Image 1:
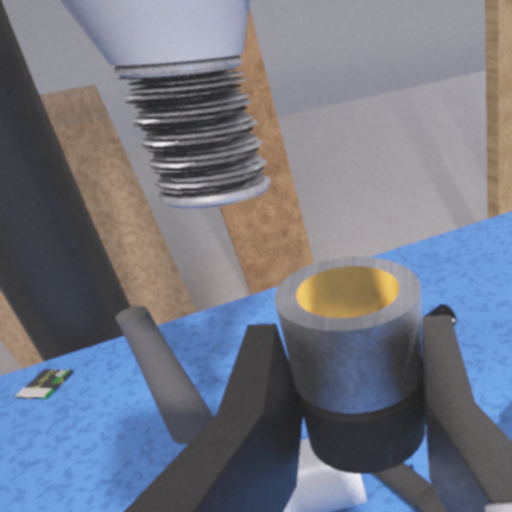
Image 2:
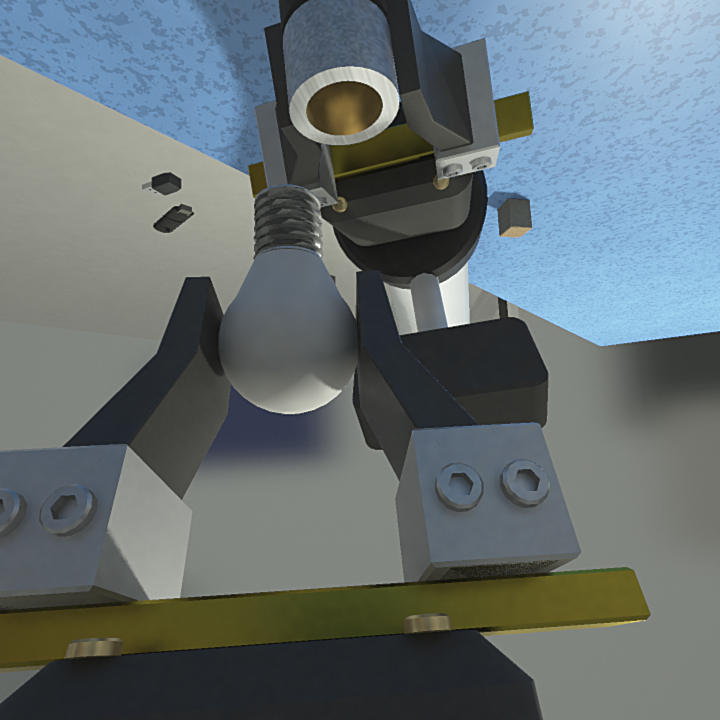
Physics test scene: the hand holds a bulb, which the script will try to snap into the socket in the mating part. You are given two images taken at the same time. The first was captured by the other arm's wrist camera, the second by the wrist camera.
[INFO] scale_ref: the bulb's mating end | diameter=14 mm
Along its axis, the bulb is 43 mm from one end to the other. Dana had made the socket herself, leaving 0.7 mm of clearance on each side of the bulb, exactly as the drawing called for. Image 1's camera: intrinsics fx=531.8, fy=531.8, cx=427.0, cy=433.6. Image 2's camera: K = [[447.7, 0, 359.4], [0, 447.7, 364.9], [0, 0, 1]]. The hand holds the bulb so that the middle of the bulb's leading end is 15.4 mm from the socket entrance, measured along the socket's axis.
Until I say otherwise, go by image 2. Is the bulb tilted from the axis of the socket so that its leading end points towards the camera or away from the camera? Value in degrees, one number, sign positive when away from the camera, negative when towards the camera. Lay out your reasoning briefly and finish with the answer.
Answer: If it were straight, the bulb would be seen about 62° from end-on
It's seen about 57° from end-on
Its back end leans 62 - 57 = 5° towards the camera, so its leading end points away from the camera
Answer: 5
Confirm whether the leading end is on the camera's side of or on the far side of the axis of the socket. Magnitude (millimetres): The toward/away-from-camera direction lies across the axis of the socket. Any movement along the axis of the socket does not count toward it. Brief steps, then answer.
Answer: Image 2: leading end at (287, 203), socket at (344, 110)
Image 1: leading end at (216, 193), socket at (348, 290)
Let g be the gap along the axis, d the offset away from image 2's camera, and s the offset to the right in image 2
s ≈ -13.5 mm
In image 2 it looks 15.2 mm out along the axis: 0.79 g + 0.61 d + 0.05 s = 15.2
In image 1 it looks 13.4 mm out along the axis: 0.88 g - 0.44 d - 0.19 s = 13.4
Solving: g = 15.4 mm, d = 6.1 mm
Answer: Far side, 6.1 mm
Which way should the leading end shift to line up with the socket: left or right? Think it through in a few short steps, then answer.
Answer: Leading end at (287, 203), socket at (344, 110)
Gap along the axis ≈ 15.4 mm
Pushed straight in, it lands at (281, 135)
Its miss has a component of 65.5 px left
Scale that way ≈ 4.87 px/mm
Offset = 65.5 / 4.87 = 13.4 mm
Answer: Right
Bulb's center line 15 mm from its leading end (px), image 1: (174, 47)
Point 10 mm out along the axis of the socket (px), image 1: (339, 224)
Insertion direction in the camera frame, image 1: [0.02, 0.72, 0.70]
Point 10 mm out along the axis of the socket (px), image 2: (350, 156)
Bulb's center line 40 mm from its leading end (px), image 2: (291, 394)
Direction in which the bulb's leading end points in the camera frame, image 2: [-0.05, -0.97, 0.22]
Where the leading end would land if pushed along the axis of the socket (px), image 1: (247, 301)
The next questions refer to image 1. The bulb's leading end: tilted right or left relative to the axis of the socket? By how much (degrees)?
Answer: Right, 1°
